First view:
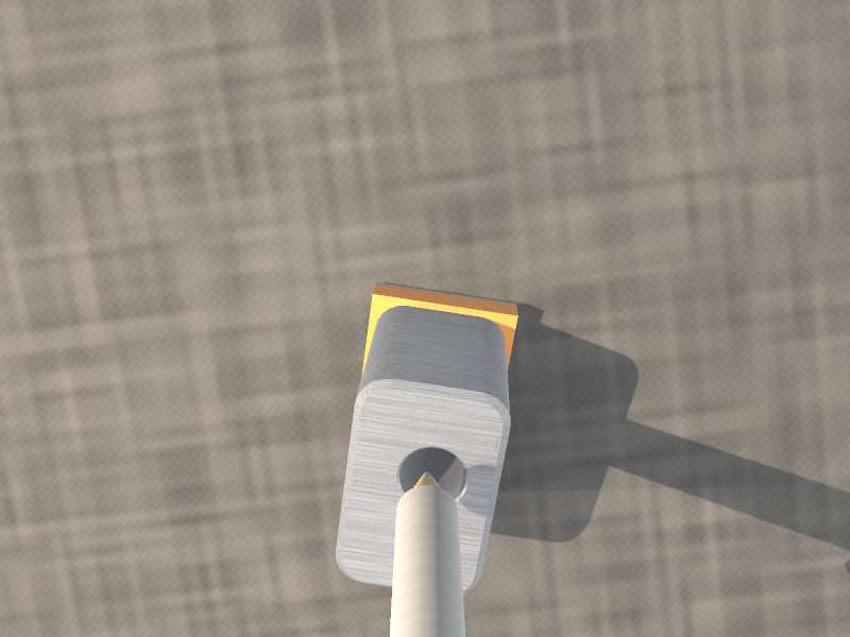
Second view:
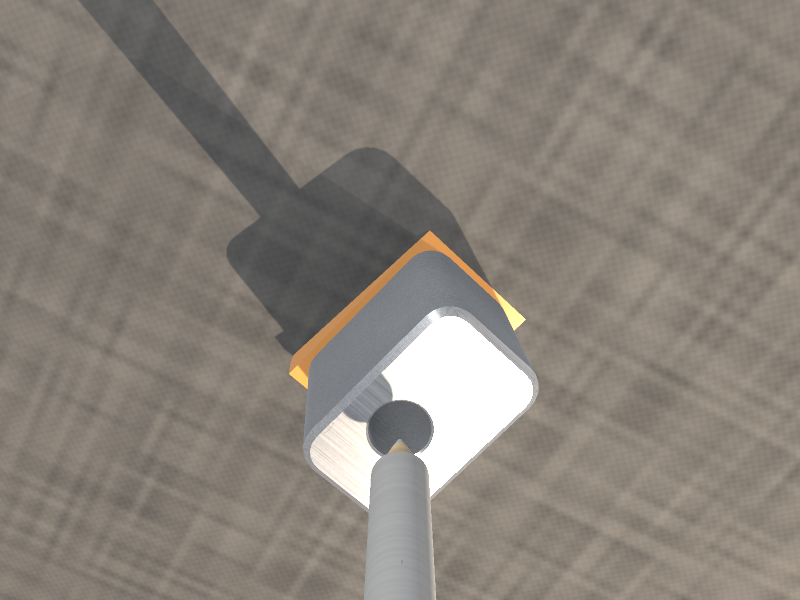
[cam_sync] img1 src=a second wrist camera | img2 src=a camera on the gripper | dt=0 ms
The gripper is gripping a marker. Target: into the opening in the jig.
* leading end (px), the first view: (426, 474)
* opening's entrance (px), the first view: (432, 478)
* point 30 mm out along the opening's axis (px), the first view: (425, 558)
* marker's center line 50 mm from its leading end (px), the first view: (427, 614)
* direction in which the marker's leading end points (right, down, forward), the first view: [0.00, -0.33, 0.95]
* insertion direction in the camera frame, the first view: [0.05, -0.36, 0.93]
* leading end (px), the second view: (399, 441)
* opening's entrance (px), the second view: (400, 430)
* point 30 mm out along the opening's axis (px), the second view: (409, 499)
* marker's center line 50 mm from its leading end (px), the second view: (399, 572)
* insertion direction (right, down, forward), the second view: [-0.06, -0.33, 0.94]
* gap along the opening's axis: 1 mm
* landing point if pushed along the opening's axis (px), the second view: (399, 438)
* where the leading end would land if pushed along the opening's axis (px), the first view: (427, 471)

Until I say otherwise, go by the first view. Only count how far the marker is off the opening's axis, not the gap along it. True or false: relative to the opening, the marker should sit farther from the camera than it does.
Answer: True

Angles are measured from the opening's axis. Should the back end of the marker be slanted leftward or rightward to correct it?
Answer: It should be slanted leftward.

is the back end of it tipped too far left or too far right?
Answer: right

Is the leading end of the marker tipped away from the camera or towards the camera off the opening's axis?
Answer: away

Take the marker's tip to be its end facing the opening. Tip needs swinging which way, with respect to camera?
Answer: Toward the camera.
